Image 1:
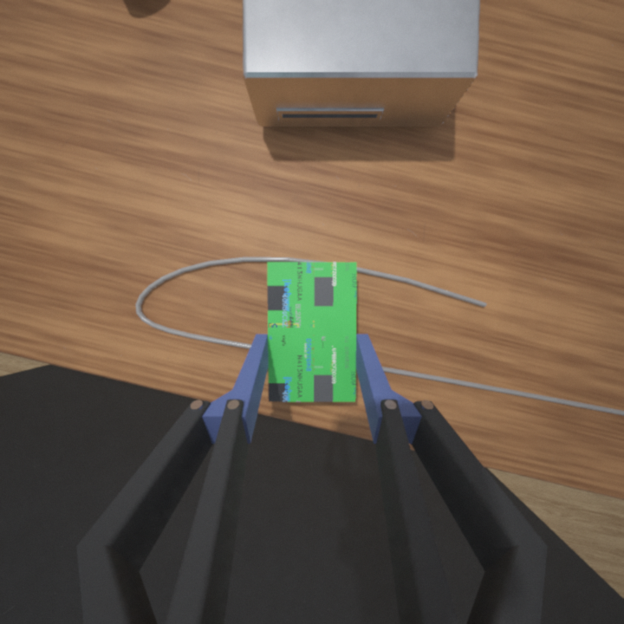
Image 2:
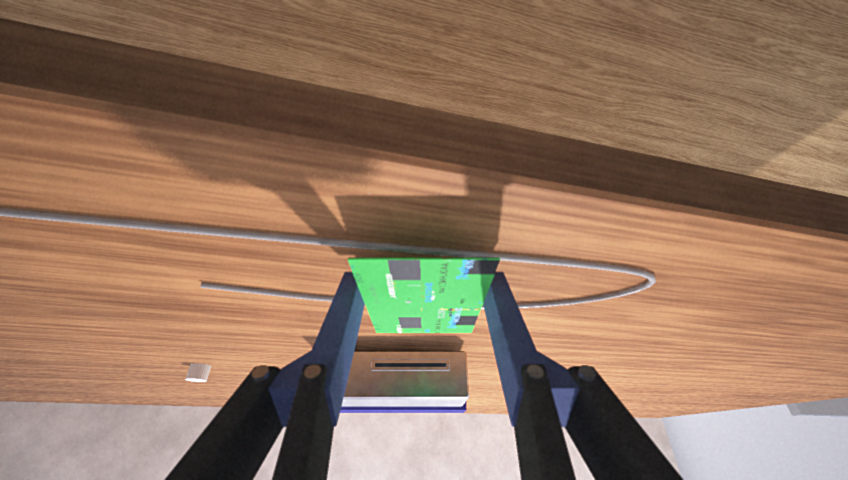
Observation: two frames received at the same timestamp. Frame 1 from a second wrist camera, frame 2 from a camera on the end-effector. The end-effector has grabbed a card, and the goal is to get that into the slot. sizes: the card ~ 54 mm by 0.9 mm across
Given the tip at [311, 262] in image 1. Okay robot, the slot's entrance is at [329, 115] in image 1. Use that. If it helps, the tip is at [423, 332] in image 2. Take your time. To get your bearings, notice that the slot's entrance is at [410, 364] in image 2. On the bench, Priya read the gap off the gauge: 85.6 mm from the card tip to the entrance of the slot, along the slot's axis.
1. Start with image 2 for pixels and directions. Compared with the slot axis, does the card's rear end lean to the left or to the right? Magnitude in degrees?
0.0 deg
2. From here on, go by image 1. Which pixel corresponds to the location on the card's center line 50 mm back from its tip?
[311, 344]
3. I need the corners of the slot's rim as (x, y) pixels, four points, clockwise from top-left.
[281, 113], [377, 113], [376, 117], [282, 117]
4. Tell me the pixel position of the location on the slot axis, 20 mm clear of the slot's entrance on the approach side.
[329, 150]
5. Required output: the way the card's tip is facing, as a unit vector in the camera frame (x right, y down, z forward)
[0.00, -1.00, -0.05]
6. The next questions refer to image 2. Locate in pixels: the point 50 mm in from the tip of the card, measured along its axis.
[423, 298]
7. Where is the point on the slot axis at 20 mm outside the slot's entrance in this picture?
[409, 358]
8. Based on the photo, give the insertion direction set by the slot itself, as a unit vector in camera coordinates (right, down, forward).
[0.00, 0.54, 0.84]
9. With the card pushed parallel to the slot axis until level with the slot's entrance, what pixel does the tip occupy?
[423, 365]
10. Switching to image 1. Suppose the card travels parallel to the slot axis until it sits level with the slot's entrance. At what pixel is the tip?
[311, 114]
